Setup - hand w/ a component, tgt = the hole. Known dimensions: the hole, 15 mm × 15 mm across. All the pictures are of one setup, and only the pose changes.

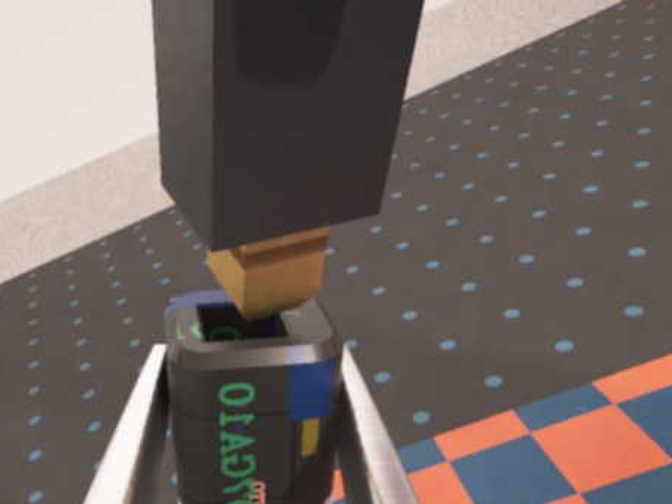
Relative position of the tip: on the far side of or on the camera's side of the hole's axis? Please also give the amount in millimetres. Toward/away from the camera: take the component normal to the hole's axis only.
0.0 mm

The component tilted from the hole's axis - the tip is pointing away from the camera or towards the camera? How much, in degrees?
Away, 14 degrees

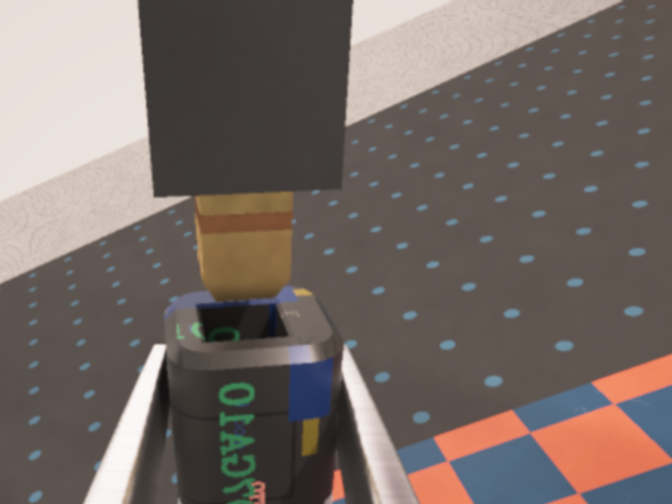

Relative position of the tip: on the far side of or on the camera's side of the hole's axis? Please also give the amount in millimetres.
0.0 mm

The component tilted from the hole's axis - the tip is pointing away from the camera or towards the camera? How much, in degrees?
0 degrees

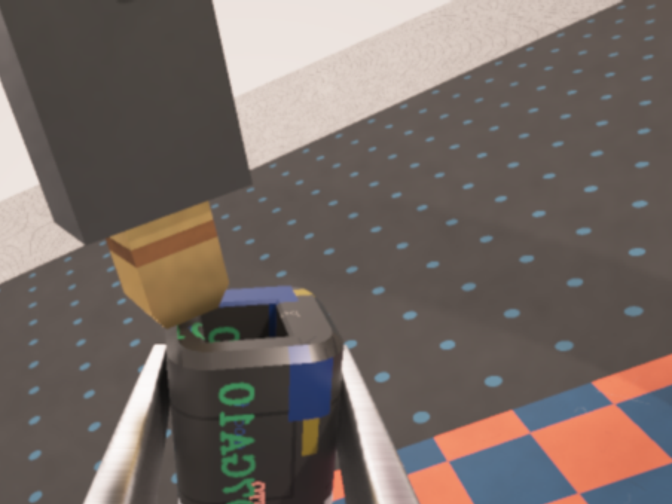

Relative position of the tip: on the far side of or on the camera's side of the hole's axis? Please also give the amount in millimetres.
Camera's side, 0.4 mm

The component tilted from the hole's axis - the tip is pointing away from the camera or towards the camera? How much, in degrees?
Towards, 1 degree

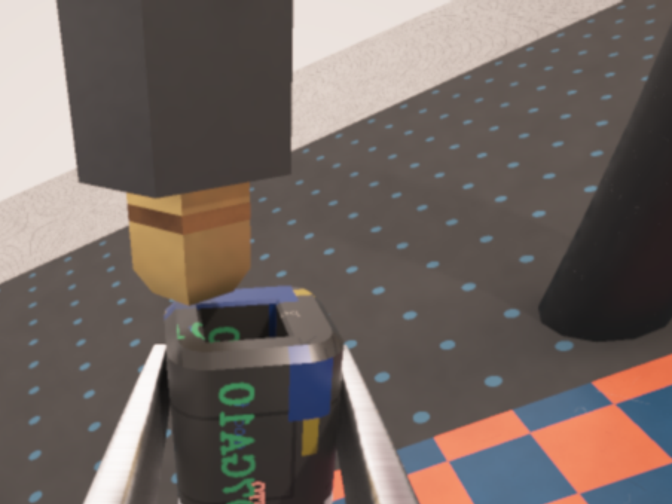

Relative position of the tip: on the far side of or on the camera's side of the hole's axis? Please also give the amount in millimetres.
Camera's side, 0.2 mm

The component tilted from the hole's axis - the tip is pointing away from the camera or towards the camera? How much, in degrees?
Towards, 5 degrees

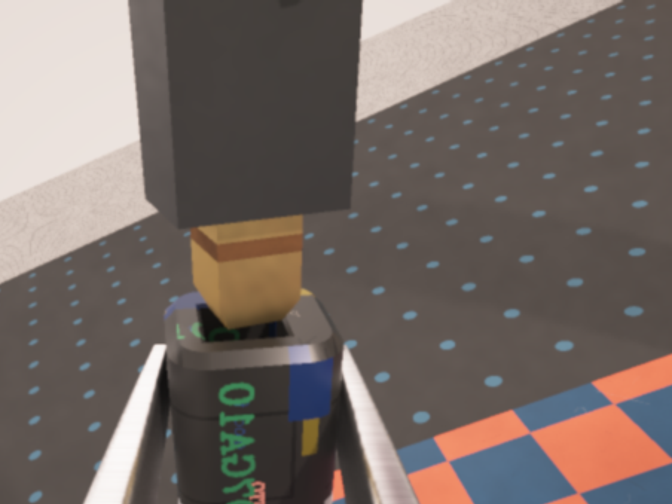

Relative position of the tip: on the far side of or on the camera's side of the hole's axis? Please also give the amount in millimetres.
Camera's side, 1.8 mm

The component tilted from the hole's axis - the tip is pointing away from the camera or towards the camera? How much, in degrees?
Towards, 2 degrees

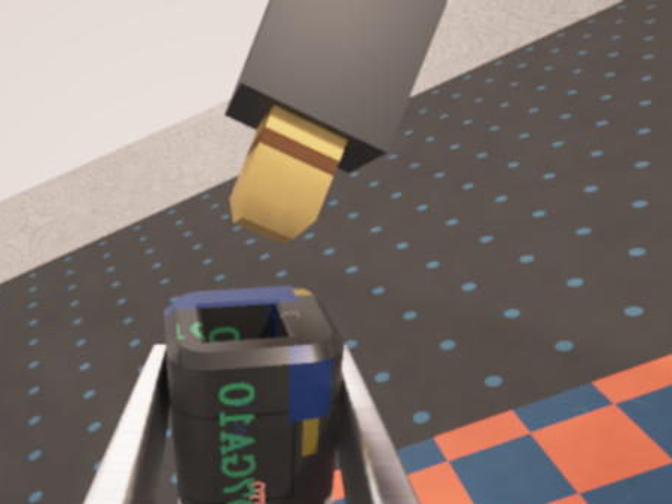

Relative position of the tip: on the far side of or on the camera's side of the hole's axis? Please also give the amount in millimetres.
Far side, 11.9 mm

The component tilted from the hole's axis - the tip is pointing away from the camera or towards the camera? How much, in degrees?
Towards, 27 degrees

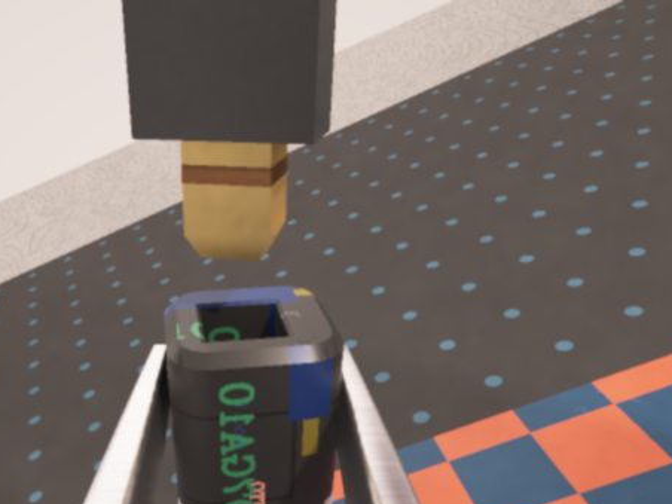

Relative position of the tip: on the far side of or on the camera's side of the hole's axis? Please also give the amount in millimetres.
Far side, 2.8 mm

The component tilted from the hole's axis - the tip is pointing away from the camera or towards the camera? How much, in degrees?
Towards, 4 degrees
